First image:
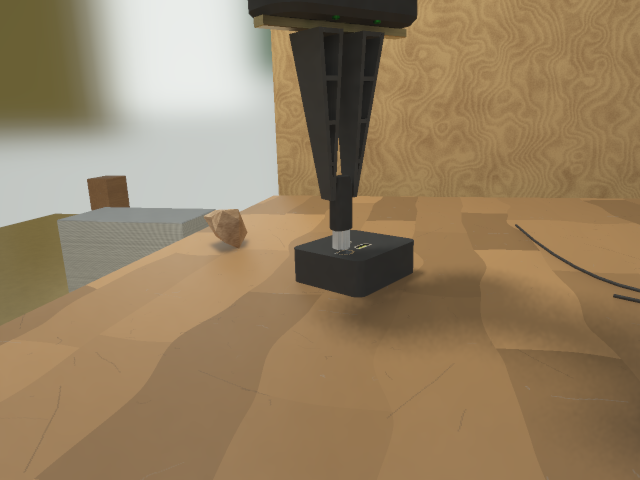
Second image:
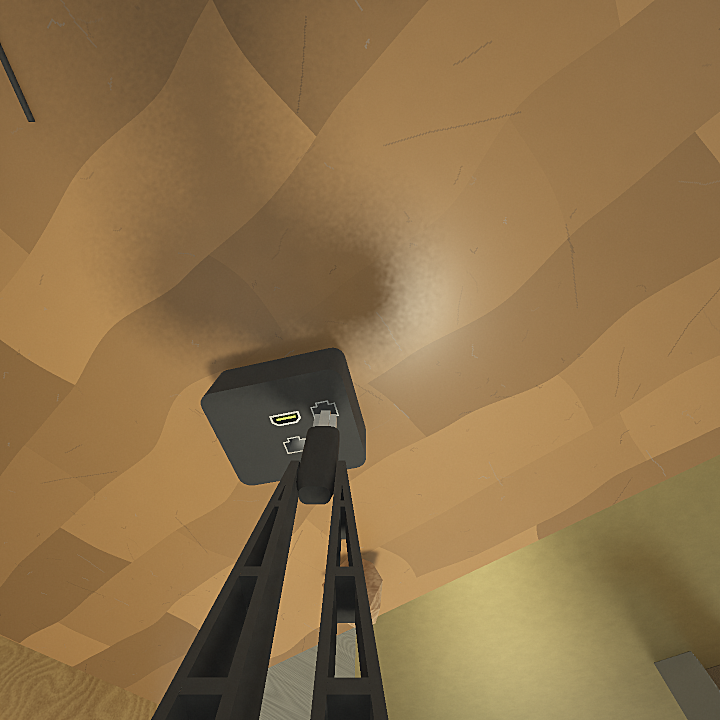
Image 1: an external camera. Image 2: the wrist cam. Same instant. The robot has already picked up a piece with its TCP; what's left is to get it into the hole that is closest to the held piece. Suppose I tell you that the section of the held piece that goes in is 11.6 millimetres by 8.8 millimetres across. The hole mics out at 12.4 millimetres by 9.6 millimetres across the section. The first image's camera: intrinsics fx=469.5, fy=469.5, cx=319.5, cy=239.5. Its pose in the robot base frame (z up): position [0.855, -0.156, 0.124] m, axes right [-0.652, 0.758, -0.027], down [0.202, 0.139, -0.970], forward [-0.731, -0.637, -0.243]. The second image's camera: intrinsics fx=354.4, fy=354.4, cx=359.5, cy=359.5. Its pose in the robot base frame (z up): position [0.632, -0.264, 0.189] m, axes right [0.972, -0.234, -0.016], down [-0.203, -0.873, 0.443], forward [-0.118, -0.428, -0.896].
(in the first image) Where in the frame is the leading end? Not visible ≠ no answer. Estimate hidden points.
[341, 248]
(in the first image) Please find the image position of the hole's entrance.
[344, 252]
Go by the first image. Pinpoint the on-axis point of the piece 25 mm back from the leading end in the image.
[341, 215]
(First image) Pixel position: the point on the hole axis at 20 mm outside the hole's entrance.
[344, 226]
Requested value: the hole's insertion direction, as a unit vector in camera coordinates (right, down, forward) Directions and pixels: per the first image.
[0.03, 0.97, 0.24]
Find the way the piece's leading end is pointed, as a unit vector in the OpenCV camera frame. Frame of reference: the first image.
[0.02, 0.96, 0.27]
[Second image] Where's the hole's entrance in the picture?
[324, 411]
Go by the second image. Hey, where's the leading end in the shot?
[326, 418]
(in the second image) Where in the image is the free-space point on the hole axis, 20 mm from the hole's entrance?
[320, 434]
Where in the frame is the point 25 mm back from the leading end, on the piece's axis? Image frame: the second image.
[321, 448]
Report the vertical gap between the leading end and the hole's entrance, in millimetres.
3.0
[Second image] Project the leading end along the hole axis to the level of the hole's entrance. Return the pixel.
[326, 415]
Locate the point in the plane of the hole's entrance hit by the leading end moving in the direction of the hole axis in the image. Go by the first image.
[341, 251]
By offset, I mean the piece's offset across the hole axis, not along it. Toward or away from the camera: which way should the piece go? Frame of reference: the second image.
Toward the camera
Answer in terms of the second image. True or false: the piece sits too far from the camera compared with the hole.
True
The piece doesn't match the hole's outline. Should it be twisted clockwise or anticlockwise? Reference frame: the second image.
anticlockwise
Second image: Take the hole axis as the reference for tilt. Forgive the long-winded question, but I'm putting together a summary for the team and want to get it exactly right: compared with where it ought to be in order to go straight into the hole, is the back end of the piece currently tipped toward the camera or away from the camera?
Toward
